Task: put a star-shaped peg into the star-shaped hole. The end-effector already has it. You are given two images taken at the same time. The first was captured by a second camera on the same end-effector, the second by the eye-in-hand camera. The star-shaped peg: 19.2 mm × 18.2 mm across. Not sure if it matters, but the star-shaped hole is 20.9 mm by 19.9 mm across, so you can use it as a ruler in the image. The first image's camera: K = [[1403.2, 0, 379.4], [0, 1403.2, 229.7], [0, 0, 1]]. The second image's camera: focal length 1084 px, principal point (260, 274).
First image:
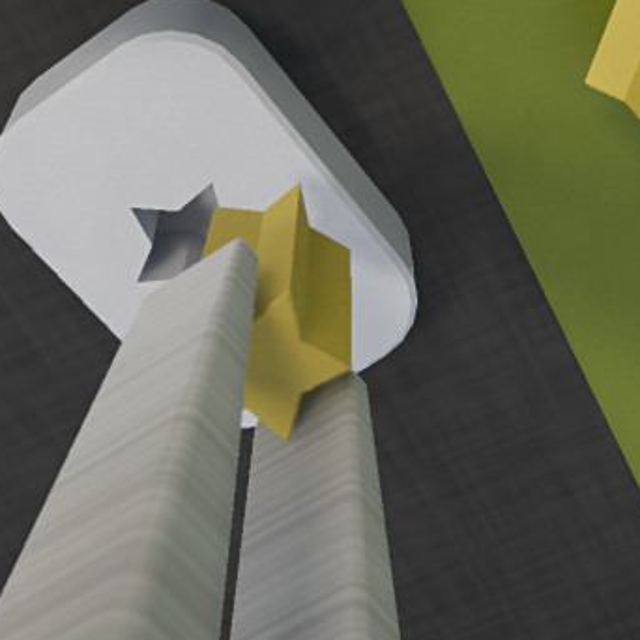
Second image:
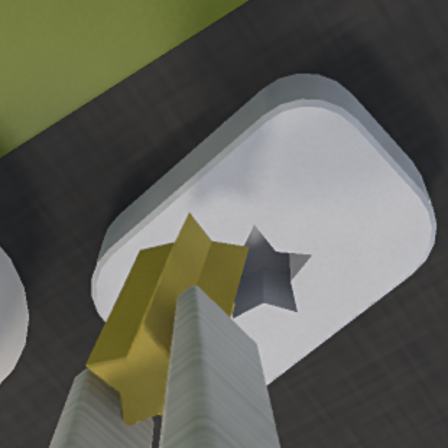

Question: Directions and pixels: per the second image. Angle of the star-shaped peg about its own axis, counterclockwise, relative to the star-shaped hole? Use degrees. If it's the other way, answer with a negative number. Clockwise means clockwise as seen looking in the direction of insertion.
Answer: -1
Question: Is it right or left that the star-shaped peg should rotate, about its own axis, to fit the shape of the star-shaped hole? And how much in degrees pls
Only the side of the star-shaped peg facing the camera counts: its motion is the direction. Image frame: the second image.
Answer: Left, 1°
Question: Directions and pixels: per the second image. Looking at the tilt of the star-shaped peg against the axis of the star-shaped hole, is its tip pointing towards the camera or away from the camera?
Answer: Towards
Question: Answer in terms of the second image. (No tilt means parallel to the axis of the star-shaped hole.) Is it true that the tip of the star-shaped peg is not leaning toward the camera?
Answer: No
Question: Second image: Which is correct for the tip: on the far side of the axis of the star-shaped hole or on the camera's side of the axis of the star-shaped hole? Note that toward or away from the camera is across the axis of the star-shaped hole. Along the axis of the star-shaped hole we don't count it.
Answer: Camera's side
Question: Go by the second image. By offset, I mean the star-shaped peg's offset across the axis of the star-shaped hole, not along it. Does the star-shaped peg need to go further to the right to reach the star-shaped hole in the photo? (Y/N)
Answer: Y
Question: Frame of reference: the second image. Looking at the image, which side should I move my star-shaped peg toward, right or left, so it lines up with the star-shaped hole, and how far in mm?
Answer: Right, 11.7 mm
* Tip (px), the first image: (276, 247)
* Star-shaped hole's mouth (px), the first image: (192, 245)
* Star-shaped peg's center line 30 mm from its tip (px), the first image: (264, 342)
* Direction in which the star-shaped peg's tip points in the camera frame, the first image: [-0.02, -0.35, 0.94]
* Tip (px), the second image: (196, 263)
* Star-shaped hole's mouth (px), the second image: (260, 275)
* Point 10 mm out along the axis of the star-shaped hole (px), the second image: (260, 300)
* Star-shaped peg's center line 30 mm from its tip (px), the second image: (162, 358)
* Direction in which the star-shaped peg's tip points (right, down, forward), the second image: [0.12, -0.48, 0.87]
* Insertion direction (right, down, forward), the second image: [0.00, -0.45, 0.89]
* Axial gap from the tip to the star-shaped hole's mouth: 18.9 mm
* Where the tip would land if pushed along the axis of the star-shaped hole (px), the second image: (201, 218)
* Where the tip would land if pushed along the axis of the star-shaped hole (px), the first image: (279, 185)
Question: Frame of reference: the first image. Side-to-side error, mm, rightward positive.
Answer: 11.8 mm
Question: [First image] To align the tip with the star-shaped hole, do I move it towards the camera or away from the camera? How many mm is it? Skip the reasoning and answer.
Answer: Away, 11.3 mm
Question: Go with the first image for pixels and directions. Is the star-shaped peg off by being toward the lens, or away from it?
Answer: Toward the lens, 11.3 mm.
